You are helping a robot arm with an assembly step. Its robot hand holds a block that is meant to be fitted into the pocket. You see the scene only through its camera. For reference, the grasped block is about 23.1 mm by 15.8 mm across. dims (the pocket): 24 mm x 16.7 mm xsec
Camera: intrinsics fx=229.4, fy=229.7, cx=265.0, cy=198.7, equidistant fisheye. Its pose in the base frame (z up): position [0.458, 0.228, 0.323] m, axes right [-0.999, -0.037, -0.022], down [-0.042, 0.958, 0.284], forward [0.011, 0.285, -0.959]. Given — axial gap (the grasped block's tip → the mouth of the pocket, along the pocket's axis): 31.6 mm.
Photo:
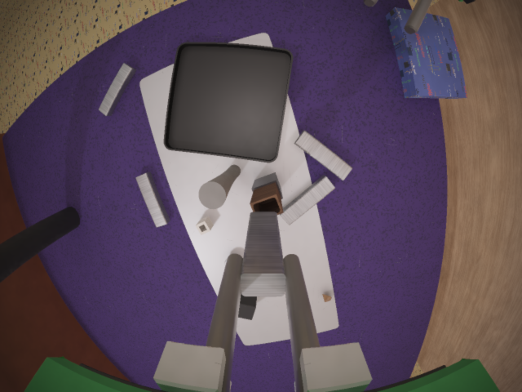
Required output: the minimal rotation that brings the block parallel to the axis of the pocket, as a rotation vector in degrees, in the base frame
[1, 2, 0]

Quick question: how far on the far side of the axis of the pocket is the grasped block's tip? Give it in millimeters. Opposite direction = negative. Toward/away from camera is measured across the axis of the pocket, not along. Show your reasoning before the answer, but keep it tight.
Tip at x=263, y=220, pocket at x=266, y=208
Gap along the axis ≈ 31.6 mm
Pushed straight in, it lands at x=264, y=208
Its miss has a component of 0.3 px away from the camera
Scale that way ≈ 0.97 px/mm
Offset = 0.3 / 0.97 = 0.3 mm
Answer: 0.3

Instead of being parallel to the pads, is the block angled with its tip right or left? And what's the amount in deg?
0 degrees

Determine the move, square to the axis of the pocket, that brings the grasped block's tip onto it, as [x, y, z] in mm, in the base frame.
[-2.1, -0.3, 0.0]

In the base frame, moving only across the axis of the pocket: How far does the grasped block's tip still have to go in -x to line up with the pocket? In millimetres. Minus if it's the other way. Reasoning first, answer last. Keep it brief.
Move right ≈ 2.1 mm, along [-1.00, 0.03, 0.00]
Move away from the camera ≈ -0.3 mm, along [0.03, 1.00, 0.00]
x: 2.1 × -1.0 + -0.3 × 0.03 = -2.1 mm
Answer: 2.1

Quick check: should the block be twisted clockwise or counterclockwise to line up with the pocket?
counterclockwise

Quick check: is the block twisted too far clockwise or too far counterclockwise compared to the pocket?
clockwise

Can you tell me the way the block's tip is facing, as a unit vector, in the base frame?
[0.03, -0.03, -1.00]

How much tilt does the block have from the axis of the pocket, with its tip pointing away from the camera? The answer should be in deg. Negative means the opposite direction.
-1

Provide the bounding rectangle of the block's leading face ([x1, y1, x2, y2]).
[249, 211, 277, 229]

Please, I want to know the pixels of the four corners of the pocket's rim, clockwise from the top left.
x=252, y=204, x=275, y=196, x=281, y=212, x=258, y=219

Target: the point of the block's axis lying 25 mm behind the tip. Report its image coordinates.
x=263, y=233

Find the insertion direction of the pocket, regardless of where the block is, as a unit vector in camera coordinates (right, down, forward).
[0.02, -0.28, 0.96]

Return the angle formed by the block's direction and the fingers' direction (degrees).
0
